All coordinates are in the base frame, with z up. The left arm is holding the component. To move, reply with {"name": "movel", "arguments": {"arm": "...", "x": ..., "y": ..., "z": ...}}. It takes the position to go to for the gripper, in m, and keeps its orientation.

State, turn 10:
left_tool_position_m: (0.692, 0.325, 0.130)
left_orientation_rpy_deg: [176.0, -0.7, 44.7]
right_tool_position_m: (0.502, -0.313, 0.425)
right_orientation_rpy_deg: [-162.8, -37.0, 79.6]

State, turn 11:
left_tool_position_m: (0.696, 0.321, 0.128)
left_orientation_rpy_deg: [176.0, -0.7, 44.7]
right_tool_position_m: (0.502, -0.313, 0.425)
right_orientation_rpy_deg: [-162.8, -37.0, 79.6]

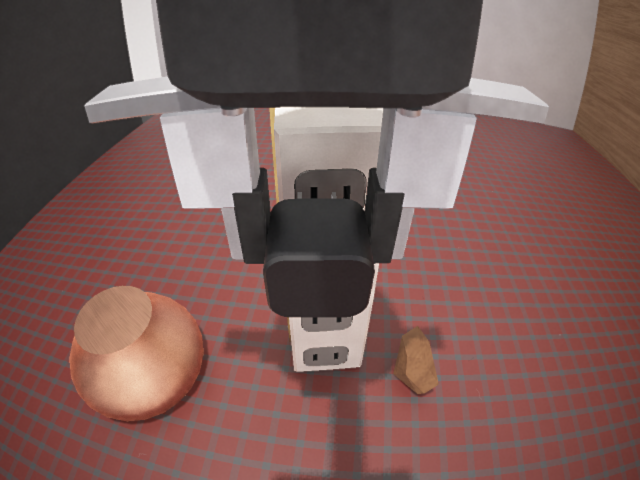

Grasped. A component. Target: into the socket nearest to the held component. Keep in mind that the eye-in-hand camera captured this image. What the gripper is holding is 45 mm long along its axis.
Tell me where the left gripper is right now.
(0.696, 0.321, 0.128)
